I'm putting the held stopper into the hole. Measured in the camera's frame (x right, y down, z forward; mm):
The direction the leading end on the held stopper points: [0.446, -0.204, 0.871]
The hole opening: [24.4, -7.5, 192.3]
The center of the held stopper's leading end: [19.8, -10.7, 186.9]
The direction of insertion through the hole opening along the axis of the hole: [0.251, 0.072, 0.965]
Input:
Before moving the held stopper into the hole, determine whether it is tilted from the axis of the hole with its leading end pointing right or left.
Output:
right
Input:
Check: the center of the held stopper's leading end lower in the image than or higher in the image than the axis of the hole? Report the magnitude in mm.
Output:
higher, 2.7 mm
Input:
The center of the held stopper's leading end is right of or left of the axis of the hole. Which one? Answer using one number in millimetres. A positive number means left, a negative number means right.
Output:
+3.0
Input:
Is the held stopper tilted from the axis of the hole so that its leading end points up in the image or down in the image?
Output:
up
